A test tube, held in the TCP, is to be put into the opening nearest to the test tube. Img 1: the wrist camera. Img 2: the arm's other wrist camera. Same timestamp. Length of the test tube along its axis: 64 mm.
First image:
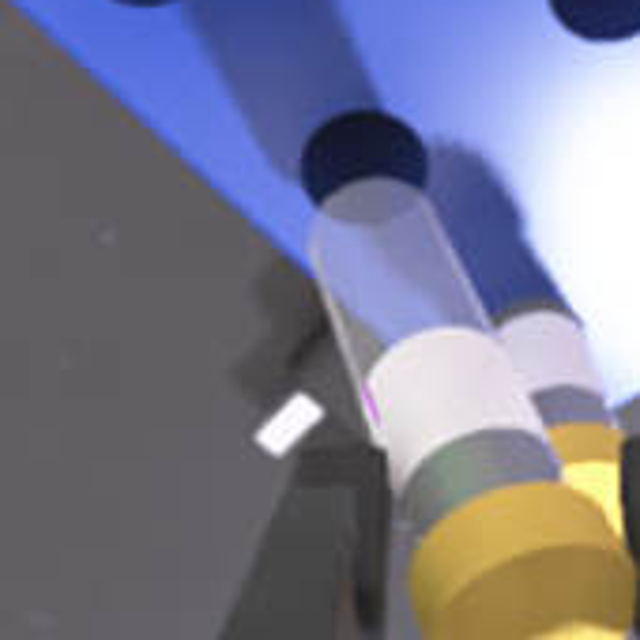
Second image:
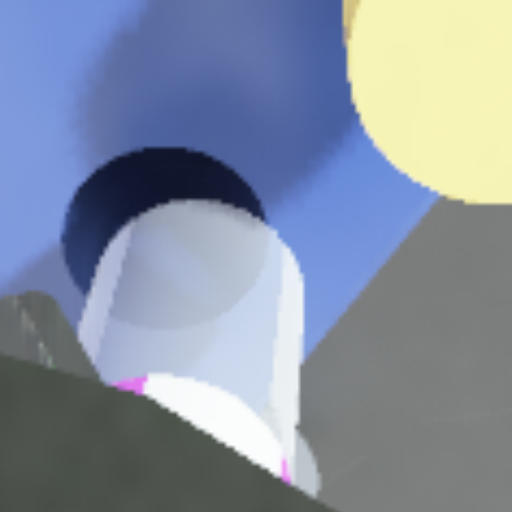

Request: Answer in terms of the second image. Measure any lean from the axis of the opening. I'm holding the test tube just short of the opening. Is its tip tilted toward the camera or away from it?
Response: Away from the camera.
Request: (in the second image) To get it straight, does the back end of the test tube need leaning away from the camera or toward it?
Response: Away from the camera
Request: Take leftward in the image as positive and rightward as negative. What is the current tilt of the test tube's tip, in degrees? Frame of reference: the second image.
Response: -4°
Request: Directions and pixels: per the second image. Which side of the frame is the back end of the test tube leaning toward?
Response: Left
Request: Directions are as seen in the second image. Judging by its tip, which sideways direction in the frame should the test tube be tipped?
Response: Left
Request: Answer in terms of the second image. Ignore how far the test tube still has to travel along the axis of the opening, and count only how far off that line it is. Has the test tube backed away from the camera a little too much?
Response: No
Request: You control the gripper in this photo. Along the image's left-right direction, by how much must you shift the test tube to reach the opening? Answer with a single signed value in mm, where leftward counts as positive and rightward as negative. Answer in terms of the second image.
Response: +2.8 mm
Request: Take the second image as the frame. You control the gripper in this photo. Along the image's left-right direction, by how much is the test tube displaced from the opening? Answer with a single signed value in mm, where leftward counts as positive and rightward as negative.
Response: -2.8 mm
